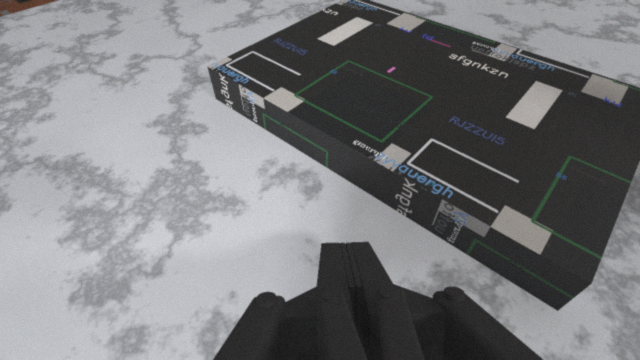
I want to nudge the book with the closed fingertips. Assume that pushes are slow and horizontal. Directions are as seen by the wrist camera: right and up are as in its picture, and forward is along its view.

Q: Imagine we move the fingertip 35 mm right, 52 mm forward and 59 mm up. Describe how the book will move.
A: It slides along with almost no turn.
